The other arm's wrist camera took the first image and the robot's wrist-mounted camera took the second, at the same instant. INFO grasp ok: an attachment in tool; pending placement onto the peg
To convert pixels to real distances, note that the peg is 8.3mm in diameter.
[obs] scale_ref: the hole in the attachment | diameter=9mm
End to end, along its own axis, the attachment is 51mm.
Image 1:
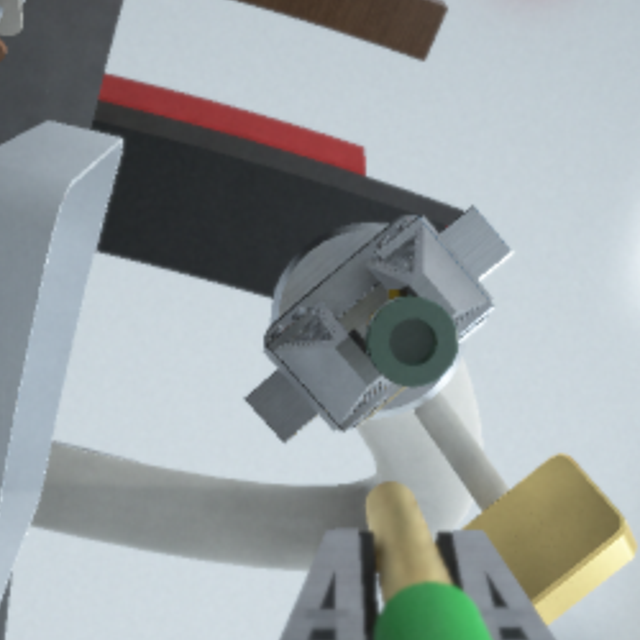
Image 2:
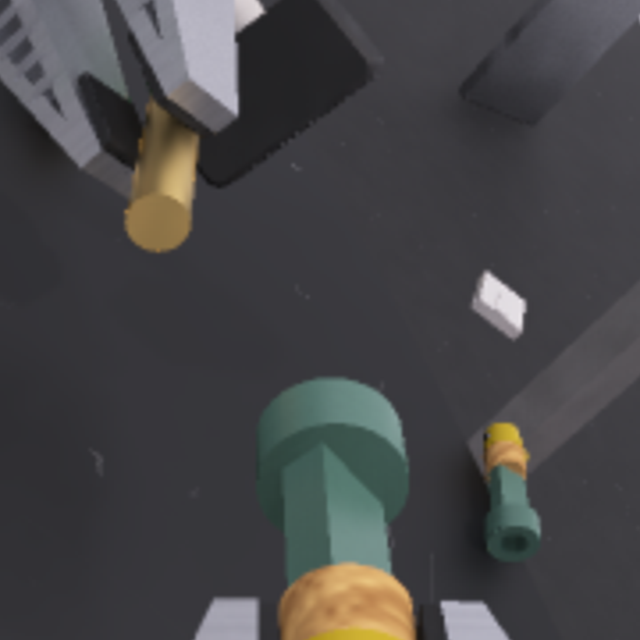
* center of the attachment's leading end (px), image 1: [413, 342]
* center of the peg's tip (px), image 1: [390, 506]
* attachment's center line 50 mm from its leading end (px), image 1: [394, 330]
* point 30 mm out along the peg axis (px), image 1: [380, 472]
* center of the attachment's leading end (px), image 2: [328, 438]
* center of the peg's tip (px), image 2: [157, 222]
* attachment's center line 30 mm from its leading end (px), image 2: [344, 609]
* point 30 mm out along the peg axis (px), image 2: [141, 337]
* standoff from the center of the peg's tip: 0.0265 m
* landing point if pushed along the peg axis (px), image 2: [318, 328]
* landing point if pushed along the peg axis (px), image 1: [428, 349]
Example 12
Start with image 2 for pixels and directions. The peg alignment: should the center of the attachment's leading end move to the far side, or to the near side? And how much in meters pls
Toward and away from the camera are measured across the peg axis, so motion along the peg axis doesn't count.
near side, 0.0155 m
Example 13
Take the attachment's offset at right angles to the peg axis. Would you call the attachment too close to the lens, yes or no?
No
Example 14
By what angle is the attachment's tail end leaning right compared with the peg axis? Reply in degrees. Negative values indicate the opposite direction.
0
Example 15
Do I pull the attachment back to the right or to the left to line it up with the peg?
left
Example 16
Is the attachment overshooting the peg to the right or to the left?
right
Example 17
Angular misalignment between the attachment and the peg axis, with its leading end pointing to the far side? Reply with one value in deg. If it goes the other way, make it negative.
0
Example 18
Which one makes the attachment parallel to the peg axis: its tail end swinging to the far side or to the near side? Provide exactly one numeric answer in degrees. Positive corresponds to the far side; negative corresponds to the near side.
0
